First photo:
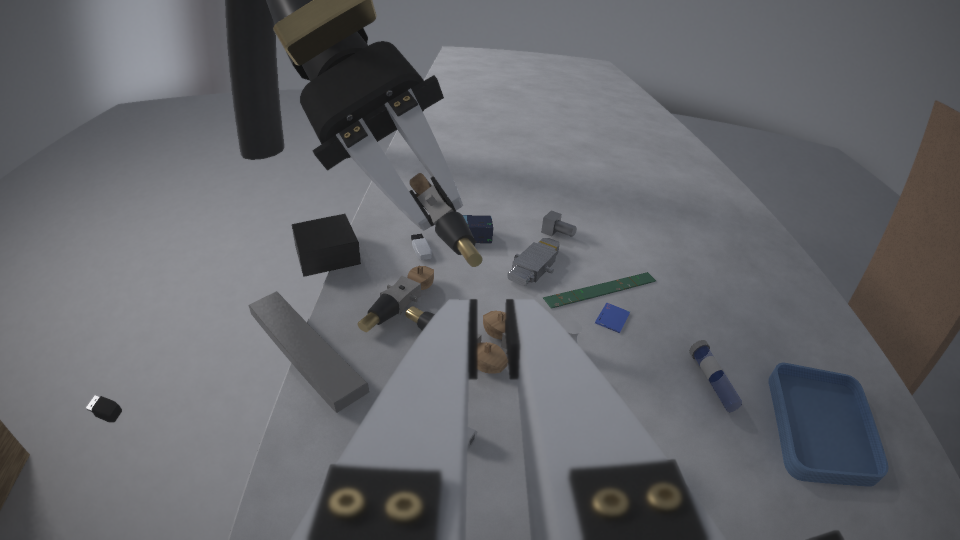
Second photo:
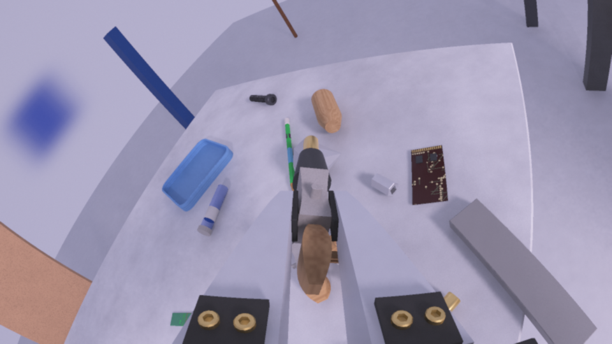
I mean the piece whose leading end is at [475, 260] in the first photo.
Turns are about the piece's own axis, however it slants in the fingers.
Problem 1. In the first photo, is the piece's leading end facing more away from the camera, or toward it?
toward
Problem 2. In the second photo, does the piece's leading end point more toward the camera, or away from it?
away
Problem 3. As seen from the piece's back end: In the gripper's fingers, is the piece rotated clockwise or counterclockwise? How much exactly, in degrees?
7° clockwise
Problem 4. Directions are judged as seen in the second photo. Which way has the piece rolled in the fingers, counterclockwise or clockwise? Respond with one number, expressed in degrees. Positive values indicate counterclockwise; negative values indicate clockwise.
-7
